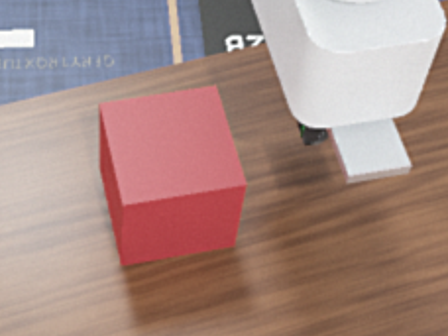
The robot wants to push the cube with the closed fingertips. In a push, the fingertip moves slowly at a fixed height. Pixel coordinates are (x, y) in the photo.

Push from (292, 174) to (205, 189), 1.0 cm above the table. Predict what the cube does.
It slides along with almost no turn.
